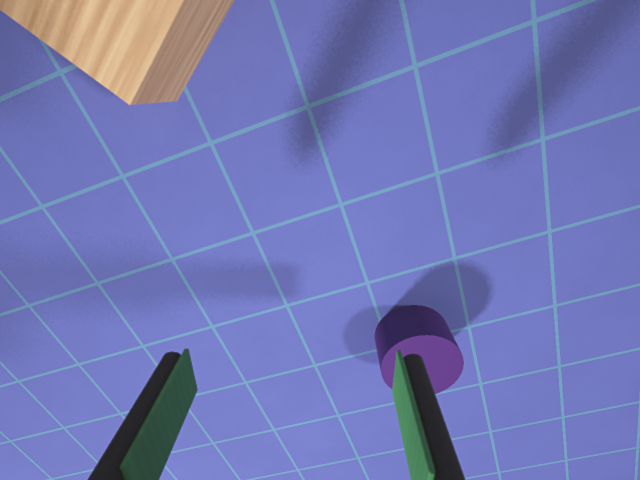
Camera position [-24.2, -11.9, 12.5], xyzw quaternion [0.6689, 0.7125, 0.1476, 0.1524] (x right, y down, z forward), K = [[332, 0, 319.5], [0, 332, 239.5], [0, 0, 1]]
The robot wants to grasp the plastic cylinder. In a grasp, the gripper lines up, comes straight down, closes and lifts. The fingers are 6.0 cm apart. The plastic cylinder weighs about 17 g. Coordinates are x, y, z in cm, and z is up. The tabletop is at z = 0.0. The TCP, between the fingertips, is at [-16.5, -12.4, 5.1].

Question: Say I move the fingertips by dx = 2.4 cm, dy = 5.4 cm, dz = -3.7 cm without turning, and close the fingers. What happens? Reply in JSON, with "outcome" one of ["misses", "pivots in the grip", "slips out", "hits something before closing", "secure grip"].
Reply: {"outcome": "secure grip"}

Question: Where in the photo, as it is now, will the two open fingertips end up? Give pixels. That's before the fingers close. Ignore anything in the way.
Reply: [354, 353] and [494, 355]

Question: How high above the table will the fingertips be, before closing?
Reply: 1.4 cm

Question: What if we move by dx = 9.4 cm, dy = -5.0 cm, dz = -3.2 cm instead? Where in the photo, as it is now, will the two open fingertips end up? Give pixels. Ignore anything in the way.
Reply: [136, 455] and [254, 457]

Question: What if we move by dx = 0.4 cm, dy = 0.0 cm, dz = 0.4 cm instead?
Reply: [190, 389] and [394, 391]
